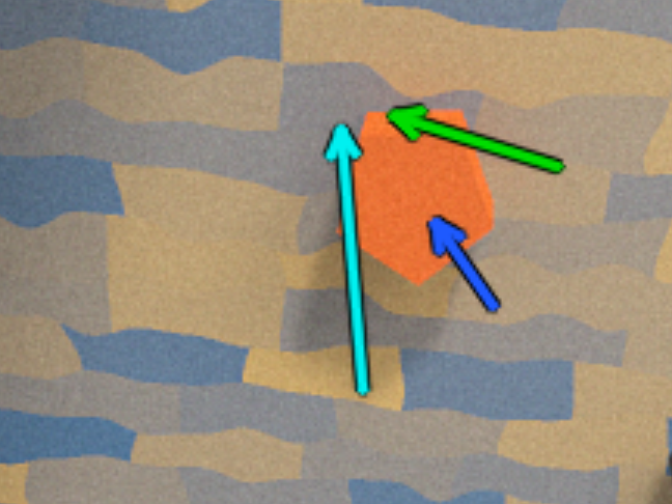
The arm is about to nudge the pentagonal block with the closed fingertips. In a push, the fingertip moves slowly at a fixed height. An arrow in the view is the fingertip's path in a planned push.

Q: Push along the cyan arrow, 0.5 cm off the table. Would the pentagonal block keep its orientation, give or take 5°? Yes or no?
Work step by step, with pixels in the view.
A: The push goes from (363, 389) to (341, 130).
In the view, it goes mostly up.
The center of mass is at (416, 191). Projected to the push's height, it's at (416, 184).
The push's line passes left of the center of mass.
Pushing up, left of the center of mass, turns it clockwise.
Answer: No
